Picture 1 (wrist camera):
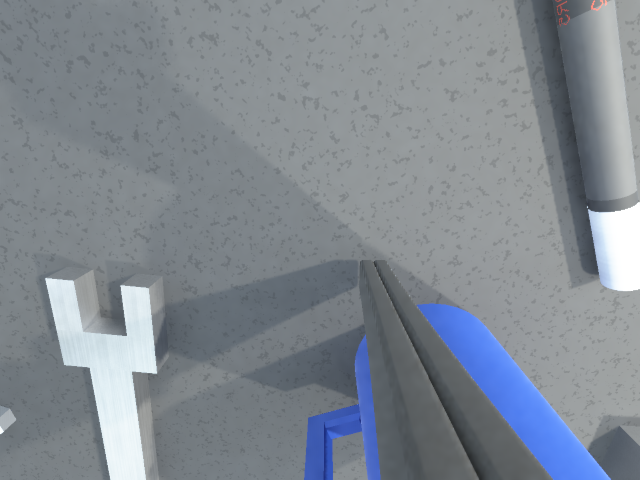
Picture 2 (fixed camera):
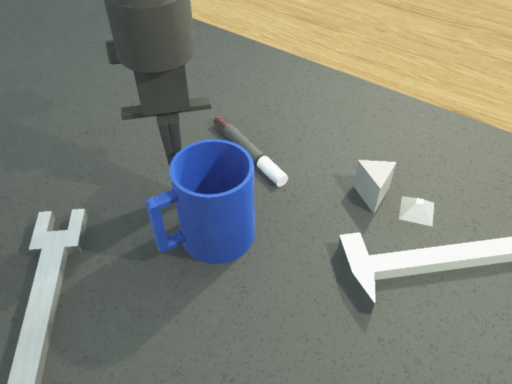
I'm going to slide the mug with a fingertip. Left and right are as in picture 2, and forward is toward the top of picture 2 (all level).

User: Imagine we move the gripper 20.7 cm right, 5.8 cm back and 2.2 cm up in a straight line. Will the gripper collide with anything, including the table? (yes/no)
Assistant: yes
